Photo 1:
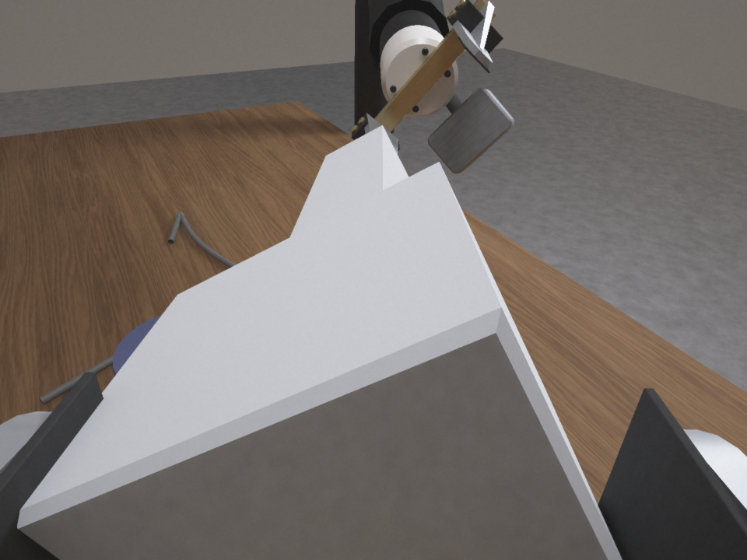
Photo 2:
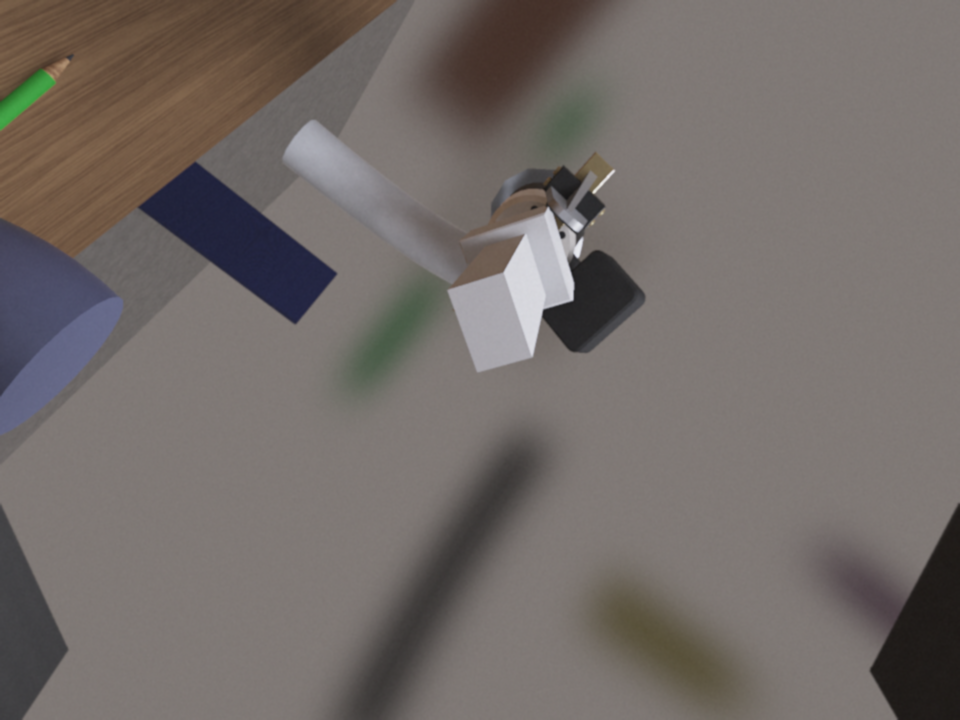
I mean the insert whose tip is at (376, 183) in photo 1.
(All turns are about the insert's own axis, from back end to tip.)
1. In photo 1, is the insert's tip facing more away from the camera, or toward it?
away

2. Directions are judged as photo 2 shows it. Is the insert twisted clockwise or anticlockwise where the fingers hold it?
clockwise

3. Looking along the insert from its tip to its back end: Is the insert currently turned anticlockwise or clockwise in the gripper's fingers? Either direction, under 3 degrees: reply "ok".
clockwise

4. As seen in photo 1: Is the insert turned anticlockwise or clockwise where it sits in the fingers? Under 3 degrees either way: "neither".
anticlockwise
